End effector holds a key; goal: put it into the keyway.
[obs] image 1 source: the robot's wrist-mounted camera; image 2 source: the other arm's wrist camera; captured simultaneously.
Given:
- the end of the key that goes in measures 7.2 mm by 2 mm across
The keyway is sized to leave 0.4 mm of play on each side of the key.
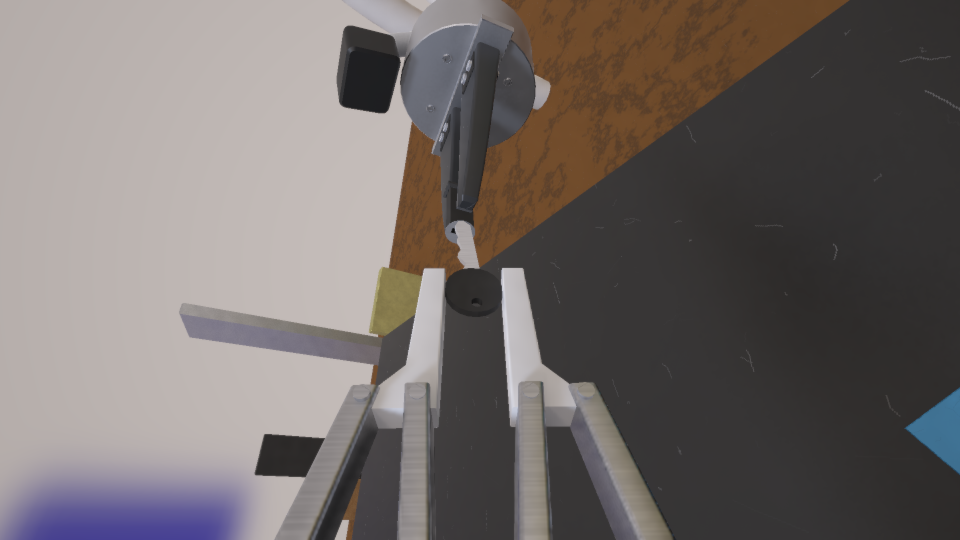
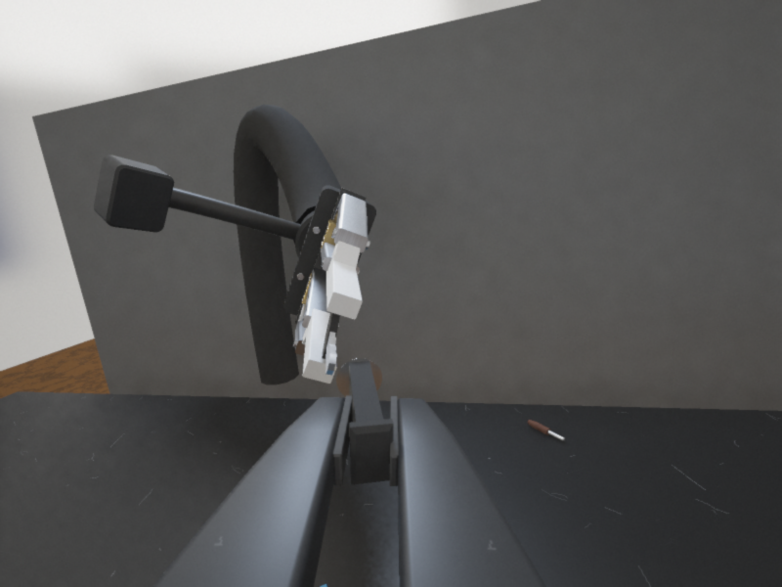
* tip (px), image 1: (460, 222)
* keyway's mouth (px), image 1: (460, 232)
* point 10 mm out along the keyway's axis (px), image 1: (460, 247)
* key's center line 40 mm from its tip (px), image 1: (474, 295)
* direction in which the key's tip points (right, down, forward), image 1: [-0.15, -0.72, 0.68]
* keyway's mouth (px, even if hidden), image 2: (359, 379)
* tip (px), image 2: (331, 366)
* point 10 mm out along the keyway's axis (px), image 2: (356, 363)
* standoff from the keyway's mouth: 4 mm
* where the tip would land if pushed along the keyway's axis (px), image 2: (331, 373)
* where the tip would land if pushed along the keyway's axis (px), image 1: (460, 217)

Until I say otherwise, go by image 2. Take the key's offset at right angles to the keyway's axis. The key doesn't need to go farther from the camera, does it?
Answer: Yes, it does.

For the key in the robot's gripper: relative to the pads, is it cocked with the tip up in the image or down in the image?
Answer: up

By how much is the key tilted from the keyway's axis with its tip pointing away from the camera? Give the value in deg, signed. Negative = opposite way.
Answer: -6.9

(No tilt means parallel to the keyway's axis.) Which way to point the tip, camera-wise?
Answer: Away from the camera.

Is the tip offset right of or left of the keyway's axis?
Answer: left

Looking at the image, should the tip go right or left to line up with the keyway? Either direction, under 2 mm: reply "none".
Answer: right

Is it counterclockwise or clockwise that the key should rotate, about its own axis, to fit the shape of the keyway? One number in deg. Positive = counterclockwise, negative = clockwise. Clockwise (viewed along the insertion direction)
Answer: -14.3

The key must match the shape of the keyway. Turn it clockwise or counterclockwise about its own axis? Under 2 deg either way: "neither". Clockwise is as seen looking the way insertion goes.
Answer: clockwise

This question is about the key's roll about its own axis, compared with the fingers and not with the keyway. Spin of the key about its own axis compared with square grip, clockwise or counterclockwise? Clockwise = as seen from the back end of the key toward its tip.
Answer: clockwise

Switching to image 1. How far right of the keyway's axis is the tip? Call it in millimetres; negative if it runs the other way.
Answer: 0

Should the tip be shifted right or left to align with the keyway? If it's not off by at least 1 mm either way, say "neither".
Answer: neither
